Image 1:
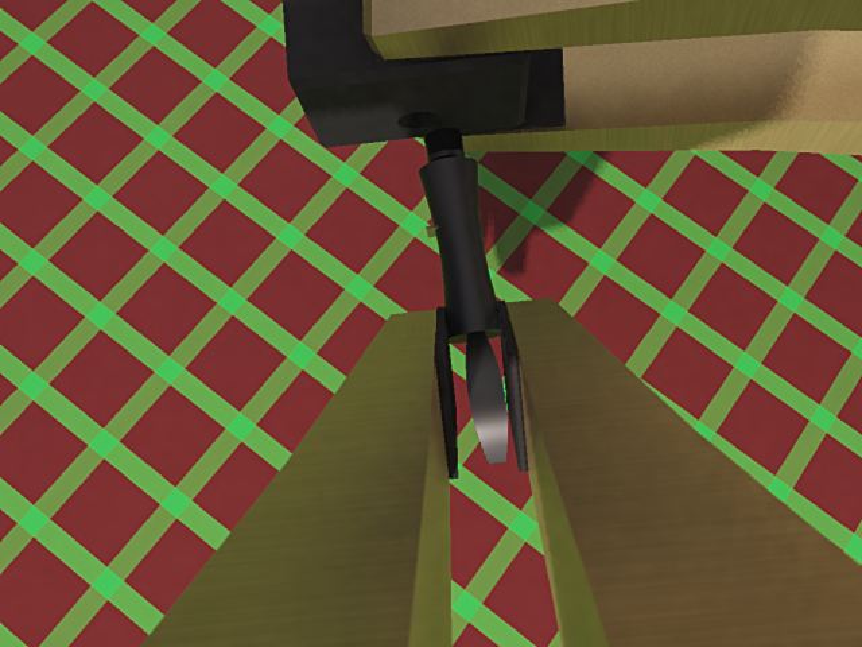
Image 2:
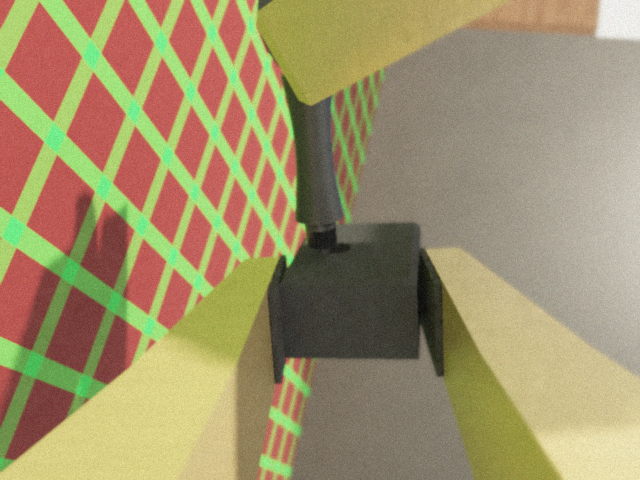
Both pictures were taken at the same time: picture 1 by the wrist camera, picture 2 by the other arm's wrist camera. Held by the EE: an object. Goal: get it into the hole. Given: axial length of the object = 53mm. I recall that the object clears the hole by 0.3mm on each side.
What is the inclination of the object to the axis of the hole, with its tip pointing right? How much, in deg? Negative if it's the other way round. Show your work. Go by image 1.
Tip at (442, 135)
50 mm back along its center line: (493, 441)
If it were straight, that would be at (473, 443)
The difference has a component of 20.3 px right
At about 6.56 px/mm, that's 20.3 / 6.56 = 3.1 mm
Its rear end leans asin(3.1 / 50) = 4° that way, so its tip points left
=> -4
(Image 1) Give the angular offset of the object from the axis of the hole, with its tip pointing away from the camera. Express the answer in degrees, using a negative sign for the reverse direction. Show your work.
If it were straight, the object would be seen about 68° from end-on
It's seen about 68° from end-on
Its rear end leans 68 - 68 = 0°
=> 0
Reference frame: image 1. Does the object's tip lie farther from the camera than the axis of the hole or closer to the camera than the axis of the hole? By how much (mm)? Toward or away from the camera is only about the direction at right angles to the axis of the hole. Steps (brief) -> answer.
Image 1: tip at (442, 135), hole at (419, 121)
Image 2: tip at (321, 243), hole at (333, 247)
Let g be the gap along the axis, d the offset away from image 1's camera, and s the offset to the right in image 1
s ≈ 3.5 mm
In image 1 it looks 2.6 mm out along the axis: 0.92 g + 0.39 d = 2.6
In image 2 it looks -2.3 mm across the axis (right is positive): -0.98 d - 0.19 s = -2.3
Solving: g = 2.1 mm, d = 1.7 mm
=> 1.7 mm farther
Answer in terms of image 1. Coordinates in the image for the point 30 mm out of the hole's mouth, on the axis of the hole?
(436, 302)
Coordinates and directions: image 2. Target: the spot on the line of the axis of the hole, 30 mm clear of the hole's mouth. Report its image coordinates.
(323, 100)
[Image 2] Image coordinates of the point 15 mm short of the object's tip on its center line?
(315, 171)
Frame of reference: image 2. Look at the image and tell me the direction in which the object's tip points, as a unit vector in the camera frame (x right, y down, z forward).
[0.08, 0.93, 0.36]
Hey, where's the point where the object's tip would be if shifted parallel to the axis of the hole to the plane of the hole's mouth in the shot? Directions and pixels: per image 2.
(322, 253)
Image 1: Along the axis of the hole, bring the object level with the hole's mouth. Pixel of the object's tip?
(441, 123)
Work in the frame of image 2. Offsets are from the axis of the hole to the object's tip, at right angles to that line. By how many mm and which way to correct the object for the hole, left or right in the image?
2.3 mm right
